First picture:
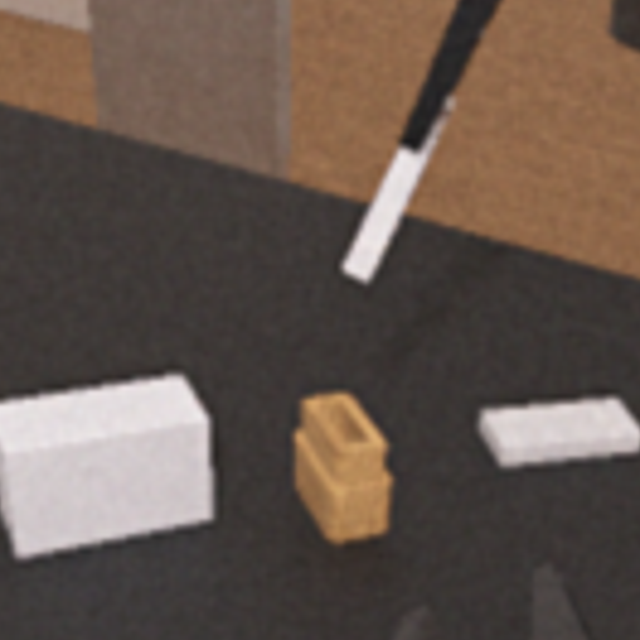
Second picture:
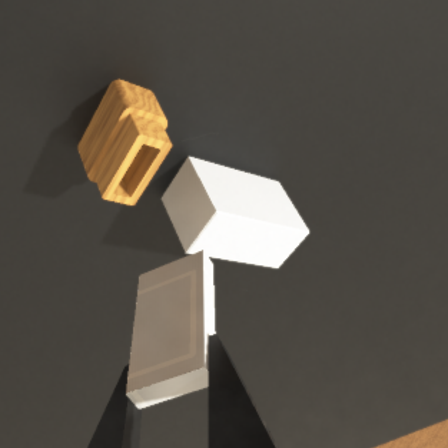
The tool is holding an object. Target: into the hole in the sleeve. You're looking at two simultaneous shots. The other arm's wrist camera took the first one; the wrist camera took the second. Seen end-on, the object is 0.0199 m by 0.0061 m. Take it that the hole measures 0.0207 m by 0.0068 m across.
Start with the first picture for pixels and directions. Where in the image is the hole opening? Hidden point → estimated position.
[343, 422]

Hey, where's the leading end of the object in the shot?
[361, 265]

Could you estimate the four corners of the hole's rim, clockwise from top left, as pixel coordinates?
[316, 404], [341, 400], [371, 440], [345, 445]

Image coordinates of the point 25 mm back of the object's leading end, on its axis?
[407, 170]

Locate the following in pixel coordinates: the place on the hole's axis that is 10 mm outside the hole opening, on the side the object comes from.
[344, 388]

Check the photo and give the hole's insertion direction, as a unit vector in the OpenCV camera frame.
[-0.10, 0.81, 0.57]

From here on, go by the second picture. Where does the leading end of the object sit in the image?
[175, 270]

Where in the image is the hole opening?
[136, 172]

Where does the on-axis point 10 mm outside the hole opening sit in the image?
[145, 193]

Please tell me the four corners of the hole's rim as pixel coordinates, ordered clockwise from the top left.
[142, 143], [161, 149], [130, 198], [112, 193]

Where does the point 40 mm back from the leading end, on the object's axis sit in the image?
[171, 379]

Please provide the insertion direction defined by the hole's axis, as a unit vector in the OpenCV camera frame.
[-0.32, -0.78, 0.54]

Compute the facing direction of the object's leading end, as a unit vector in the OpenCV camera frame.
[0.01, -0.66, 0.75]

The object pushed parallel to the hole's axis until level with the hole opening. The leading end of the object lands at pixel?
[131, 166]

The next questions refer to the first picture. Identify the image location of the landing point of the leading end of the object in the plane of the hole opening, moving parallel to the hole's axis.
[355, 423]

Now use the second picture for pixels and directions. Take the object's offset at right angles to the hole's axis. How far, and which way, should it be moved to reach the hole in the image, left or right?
1 mm right

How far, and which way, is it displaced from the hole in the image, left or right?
1 mm left

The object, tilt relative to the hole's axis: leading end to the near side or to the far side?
far side

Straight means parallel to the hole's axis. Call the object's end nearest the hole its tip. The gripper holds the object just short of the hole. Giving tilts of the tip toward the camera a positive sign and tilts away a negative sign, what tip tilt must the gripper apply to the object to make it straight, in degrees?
+18.3°

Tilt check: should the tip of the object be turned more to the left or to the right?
left

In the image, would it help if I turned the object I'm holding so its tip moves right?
No

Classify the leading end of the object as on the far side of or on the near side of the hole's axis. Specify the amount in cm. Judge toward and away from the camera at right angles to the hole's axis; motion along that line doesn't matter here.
near side, 0.3 cm

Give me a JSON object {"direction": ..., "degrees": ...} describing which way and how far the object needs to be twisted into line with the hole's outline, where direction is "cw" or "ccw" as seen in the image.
{"direction": "ccw", "degrees": 32.2}

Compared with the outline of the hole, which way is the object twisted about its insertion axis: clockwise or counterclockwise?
It's twisted clockwise.
